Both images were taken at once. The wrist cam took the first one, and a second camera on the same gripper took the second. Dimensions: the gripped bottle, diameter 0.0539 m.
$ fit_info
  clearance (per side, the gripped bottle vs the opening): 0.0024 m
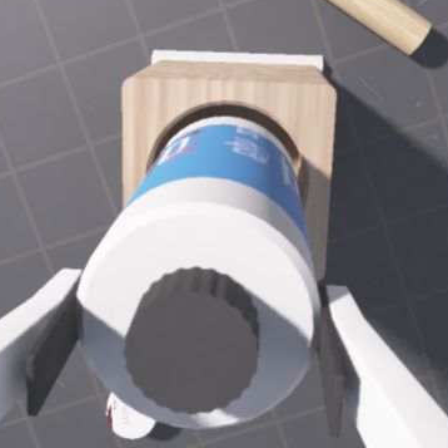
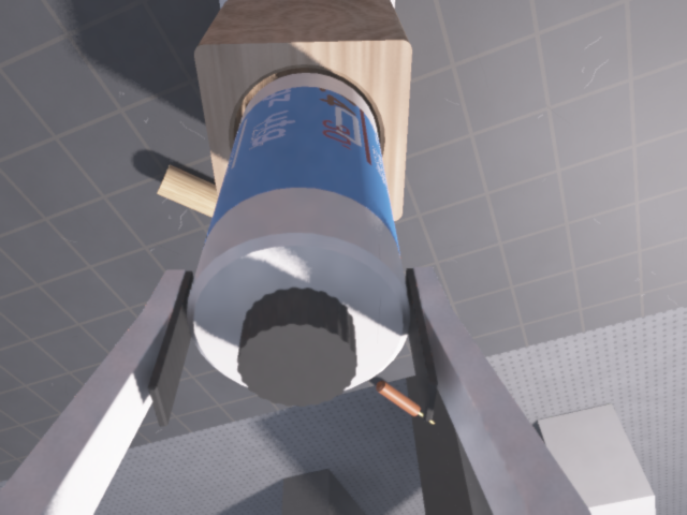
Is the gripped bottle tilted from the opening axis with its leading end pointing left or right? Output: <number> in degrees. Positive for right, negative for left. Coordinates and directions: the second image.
0
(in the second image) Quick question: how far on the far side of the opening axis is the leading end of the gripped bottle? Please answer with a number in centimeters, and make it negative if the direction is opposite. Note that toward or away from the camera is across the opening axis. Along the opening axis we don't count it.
-0.18
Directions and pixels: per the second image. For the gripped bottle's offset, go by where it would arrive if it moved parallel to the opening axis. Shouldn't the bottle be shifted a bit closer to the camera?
No
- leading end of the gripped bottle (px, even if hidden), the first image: [225, 186]
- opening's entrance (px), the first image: [227, 181]
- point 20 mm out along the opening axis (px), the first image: [223, 197]
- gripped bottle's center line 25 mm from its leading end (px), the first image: [221, 206]
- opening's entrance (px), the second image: [307, 143]
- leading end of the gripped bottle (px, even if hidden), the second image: [308, 139]
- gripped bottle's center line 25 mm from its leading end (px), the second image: [307, 169]
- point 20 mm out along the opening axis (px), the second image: [306, 166]
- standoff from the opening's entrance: 0.02 cm
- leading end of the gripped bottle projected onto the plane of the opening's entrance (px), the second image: [308, 138]
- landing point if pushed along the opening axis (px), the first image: [225, 186]
